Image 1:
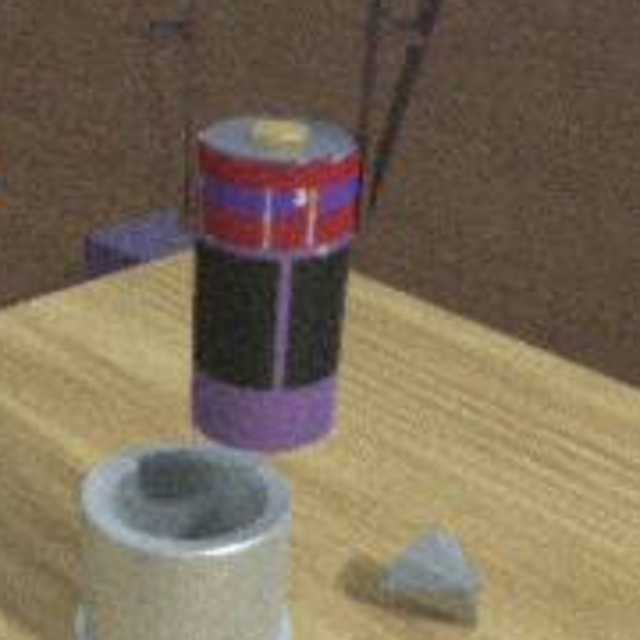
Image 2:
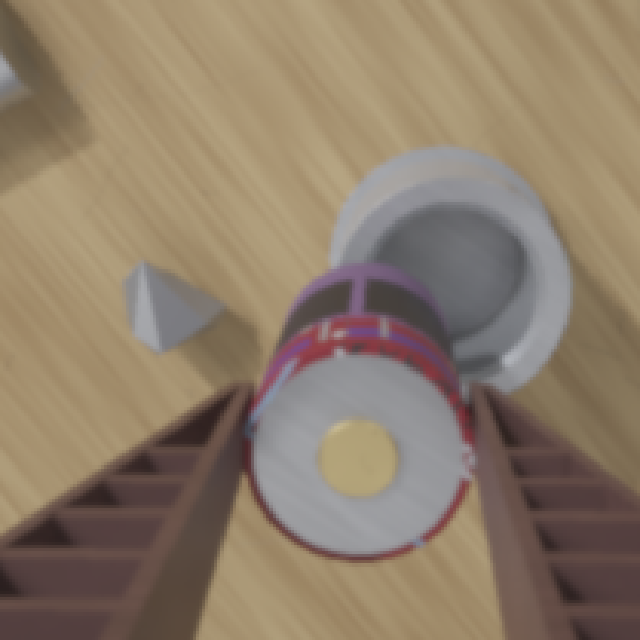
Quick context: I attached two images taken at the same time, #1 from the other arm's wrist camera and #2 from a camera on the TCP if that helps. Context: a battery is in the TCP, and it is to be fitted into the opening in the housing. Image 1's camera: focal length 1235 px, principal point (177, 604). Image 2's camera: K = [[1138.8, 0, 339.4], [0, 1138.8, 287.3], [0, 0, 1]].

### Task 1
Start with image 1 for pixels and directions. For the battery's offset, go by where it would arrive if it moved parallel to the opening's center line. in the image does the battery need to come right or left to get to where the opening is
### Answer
left
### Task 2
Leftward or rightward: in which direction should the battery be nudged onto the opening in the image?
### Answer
Leftward
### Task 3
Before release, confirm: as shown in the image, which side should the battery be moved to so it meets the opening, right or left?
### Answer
Left
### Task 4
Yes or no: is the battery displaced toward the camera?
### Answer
No
